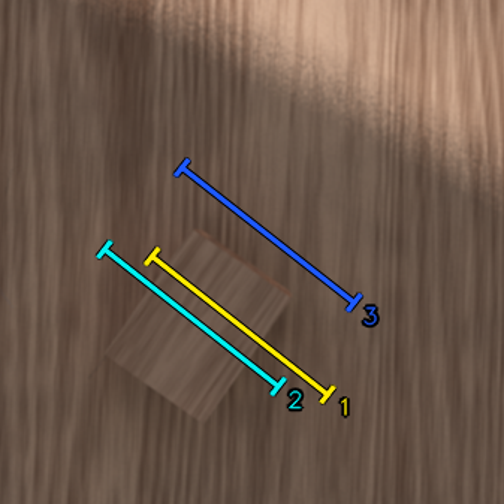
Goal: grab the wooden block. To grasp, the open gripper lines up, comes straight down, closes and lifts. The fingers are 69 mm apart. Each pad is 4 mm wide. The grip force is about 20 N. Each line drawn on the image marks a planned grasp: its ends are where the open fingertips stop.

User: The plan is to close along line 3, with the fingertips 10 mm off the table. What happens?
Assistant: The fingers miss it, and close on air.
